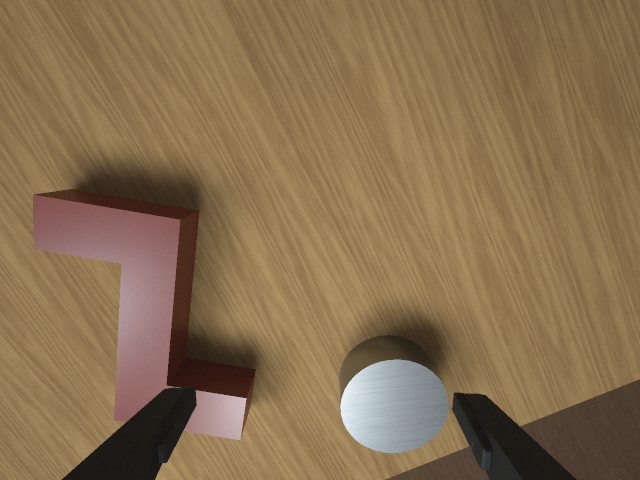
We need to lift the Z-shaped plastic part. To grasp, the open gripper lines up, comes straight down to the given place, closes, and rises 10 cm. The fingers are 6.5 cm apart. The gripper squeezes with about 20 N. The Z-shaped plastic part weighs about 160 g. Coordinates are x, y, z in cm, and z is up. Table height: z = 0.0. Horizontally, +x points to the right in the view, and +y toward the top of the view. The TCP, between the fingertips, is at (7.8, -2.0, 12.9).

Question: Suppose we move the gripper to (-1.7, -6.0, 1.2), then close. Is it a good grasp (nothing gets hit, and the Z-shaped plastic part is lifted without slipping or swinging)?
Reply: Yes.

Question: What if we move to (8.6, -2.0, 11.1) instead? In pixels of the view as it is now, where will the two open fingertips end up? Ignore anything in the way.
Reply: (242, 357) and (459, 361)

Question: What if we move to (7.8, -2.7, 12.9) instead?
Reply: (198, 416) and (450, 421)

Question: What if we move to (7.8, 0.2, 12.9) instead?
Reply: (189, 315) and (459, 320)

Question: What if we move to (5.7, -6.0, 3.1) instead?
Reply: (225, 343) and (346, 345)

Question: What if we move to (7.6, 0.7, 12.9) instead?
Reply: (179, 293) and (453, 297)

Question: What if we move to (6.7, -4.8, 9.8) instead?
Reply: (201, 408) and (385, 412)

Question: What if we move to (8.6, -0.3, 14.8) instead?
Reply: (197, 378) and (535, 384)

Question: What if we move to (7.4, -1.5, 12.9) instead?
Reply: (178, 376) and (437, 381)
